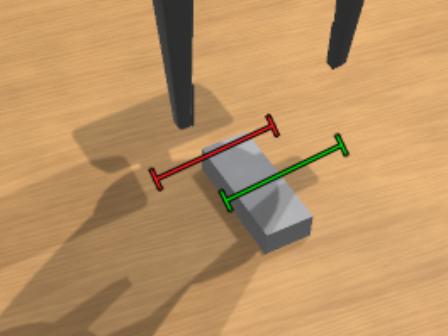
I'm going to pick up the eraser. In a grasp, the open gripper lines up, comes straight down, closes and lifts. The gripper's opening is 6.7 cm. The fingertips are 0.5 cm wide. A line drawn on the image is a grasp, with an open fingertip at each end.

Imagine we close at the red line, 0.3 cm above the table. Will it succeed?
No
